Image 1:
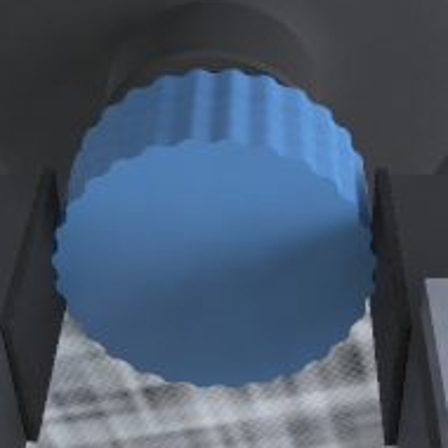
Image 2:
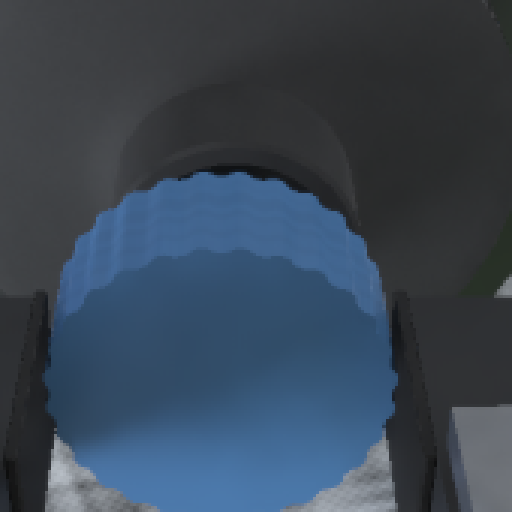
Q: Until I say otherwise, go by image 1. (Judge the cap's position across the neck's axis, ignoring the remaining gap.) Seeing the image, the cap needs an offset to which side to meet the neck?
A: The left
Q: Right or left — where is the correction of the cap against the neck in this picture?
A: Left
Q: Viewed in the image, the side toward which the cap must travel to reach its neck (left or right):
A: Left
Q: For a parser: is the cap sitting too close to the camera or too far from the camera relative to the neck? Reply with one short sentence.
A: It is too close to the camera.
